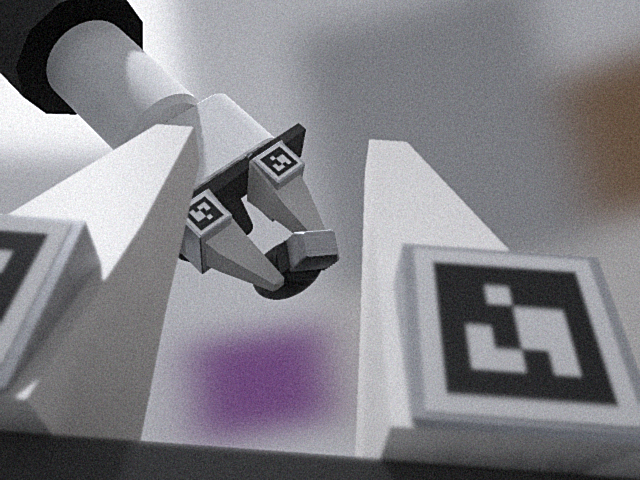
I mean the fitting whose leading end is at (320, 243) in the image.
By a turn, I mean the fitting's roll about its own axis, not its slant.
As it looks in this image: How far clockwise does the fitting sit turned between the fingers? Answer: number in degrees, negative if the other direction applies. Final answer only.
32

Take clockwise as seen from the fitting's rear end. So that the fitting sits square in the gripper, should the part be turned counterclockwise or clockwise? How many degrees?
32° clockwise

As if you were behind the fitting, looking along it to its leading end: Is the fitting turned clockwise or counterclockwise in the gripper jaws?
Counterclockwise
